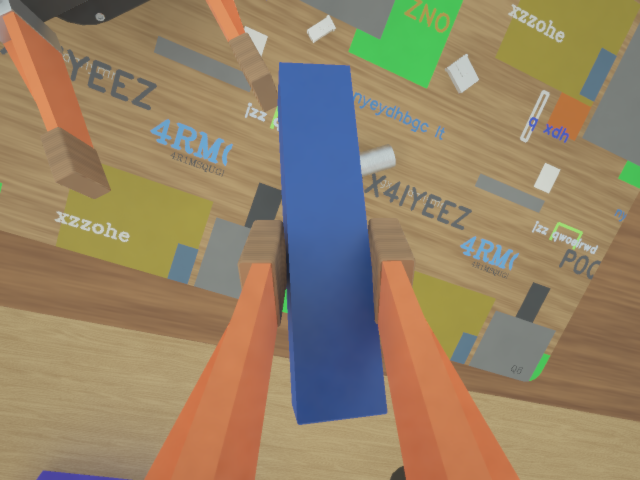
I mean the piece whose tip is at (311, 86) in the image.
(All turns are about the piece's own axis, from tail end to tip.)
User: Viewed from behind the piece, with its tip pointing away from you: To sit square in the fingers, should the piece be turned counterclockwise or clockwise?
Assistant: counterclockwise

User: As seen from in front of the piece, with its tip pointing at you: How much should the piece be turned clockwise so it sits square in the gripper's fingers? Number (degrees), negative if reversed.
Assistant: 9.1

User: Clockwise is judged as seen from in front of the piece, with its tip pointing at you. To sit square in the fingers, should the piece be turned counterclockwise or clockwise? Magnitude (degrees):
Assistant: clockwise, 9.1°
